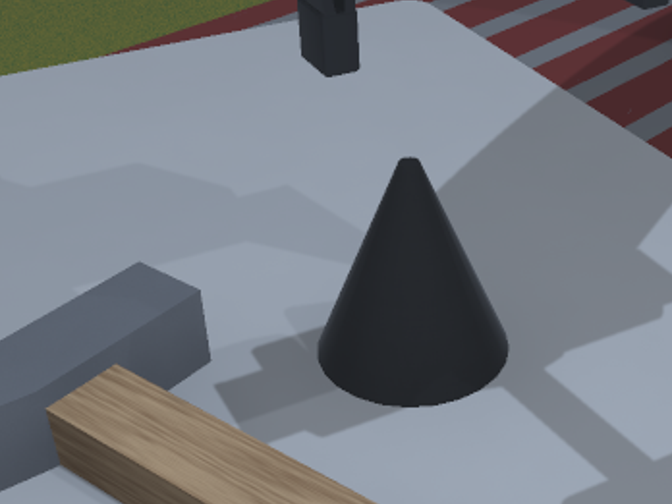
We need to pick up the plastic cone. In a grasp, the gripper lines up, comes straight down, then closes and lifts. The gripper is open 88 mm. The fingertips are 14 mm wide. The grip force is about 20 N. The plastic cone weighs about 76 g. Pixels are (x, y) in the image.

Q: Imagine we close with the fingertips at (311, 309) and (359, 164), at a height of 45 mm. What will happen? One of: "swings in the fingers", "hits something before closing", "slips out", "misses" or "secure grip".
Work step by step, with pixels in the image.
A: Way in: clear.
Between the pads: nothing. They close 3 mm to the side of it.
Answer: misses
